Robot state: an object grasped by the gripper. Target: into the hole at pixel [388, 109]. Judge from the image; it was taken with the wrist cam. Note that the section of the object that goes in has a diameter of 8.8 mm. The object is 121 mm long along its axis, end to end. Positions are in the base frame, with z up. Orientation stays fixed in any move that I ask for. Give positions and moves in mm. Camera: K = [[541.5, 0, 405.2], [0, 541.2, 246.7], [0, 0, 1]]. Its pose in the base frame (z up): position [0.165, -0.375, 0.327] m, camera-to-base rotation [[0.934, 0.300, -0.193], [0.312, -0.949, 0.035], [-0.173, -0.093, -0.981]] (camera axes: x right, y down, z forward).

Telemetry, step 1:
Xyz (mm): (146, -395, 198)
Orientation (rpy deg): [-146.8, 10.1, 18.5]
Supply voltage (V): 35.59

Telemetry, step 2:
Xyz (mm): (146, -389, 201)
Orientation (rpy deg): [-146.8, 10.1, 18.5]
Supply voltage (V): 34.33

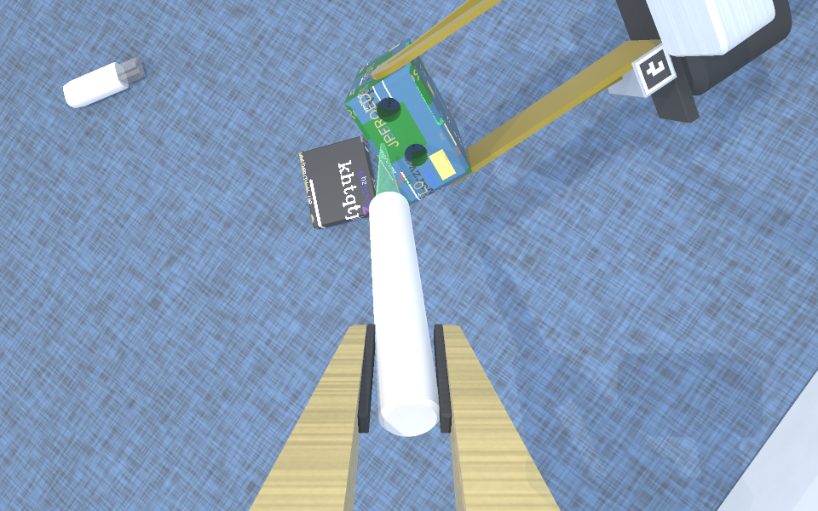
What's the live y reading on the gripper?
-389

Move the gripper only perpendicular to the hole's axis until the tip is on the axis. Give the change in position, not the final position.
(0, 9, 5)

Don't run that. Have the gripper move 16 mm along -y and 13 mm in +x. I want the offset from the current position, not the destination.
(13, -16, 0)
